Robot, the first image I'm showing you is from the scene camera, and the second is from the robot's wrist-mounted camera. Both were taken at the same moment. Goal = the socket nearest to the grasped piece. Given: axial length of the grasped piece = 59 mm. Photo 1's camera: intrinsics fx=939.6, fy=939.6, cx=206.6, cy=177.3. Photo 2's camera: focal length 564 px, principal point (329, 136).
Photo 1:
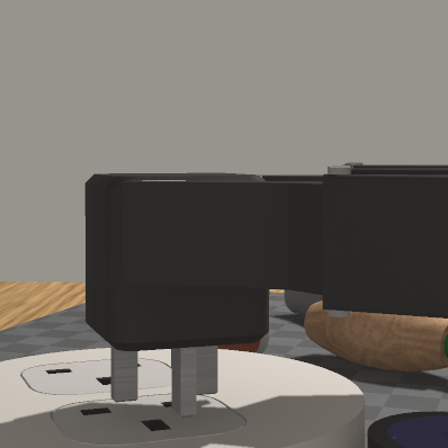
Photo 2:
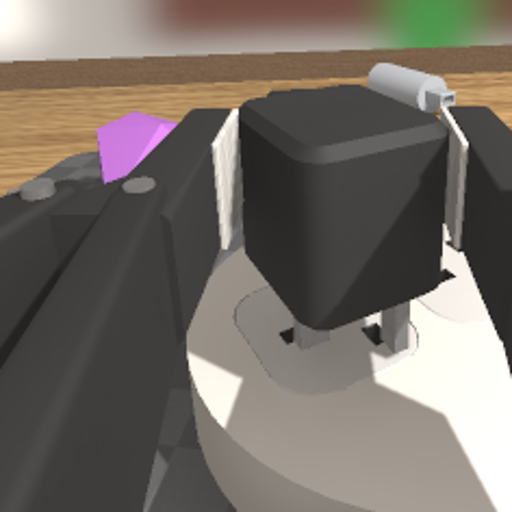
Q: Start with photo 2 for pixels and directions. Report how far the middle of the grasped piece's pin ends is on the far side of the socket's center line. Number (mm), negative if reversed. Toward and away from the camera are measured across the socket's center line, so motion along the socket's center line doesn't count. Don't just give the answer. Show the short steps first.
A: Photo 2: tip at (338, 331), socket at (323, 322)
Photo 1: tip at (175, 405), socket at (147, 416)
Let g be the gap along the axis, d the offset away from photo 2's camera, and s the offset to the right in photo 2
s ≈ 4.0 mm
In photo 2 it looks -2.3 mm out along the axis: 0.79 g + 0.62 d - 0.01 s = -2.3
In photo 1 it looks 7.1 mm across the axis (right is positive): -0.97 d + 0.23 s = 7.1
Solving: g = 2.1 mm, d = -6.4 mm
So: -6.4
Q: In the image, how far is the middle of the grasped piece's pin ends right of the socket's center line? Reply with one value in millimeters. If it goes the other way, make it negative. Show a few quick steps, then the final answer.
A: Tip at (338, 331), socket at (323, 322)
Gap along the axis ≈ 2.1 mm
Pushed straight in, it lands at (338, 338)
Its miss has a component of 15.2 px right
Scale that way ≈ 3.82 px/mm
Offset = 15.2 / 3.82 = 4.0 mm
So: 4.0
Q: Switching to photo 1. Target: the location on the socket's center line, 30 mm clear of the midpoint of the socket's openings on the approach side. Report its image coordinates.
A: (146, 298)
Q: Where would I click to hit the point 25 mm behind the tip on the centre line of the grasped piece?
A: (174, 308)
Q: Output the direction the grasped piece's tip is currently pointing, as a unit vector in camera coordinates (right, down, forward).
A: [0.00, 1.00, 0.03]
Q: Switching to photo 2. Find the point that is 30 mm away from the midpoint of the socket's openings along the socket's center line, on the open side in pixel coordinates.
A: (321, 223)
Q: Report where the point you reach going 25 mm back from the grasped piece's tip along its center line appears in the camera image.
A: (337, 246)
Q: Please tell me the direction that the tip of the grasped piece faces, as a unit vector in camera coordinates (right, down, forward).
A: [0.01, 0.94, 0.34]
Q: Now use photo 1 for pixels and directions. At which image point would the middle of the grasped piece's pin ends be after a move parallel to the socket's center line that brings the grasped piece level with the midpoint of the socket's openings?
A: (175, 413)
